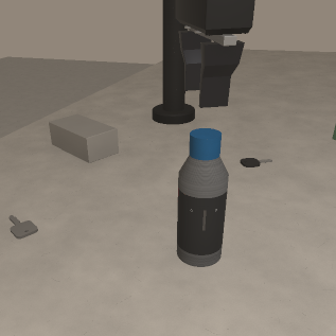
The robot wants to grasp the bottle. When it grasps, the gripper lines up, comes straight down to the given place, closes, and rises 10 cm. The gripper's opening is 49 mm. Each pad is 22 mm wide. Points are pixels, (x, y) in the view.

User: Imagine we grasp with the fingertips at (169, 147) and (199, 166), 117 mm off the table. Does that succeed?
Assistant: No
